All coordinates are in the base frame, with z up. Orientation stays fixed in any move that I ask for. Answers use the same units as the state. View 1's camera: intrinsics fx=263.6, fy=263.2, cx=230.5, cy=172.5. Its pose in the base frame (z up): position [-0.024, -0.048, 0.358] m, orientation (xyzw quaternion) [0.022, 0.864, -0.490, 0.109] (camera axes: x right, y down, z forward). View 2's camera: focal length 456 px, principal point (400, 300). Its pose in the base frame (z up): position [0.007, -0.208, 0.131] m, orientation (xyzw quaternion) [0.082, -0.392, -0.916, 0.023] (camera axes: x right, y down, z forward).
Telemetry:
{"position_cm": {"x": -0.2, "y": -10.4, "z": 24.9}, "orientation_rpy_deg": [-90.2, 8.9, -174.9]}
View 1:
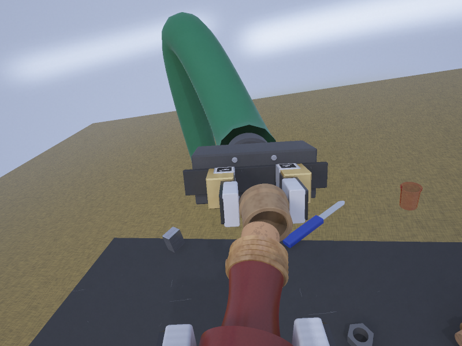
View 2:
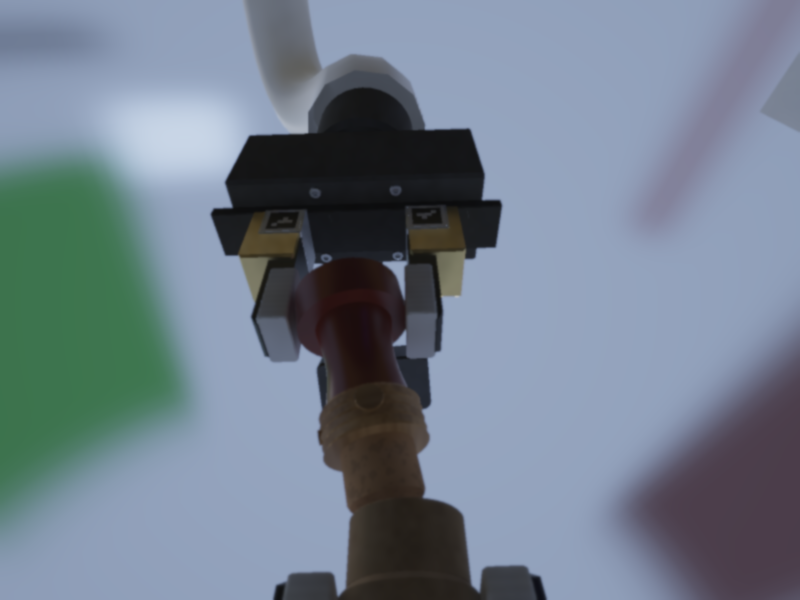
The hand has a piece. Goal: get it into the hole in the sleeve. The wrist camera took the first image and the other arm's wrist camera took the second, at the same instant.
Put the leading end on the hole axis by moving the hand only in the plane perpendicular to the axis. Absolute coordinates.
{"x": -0.7, "y": -10.4, "z": 24.8}
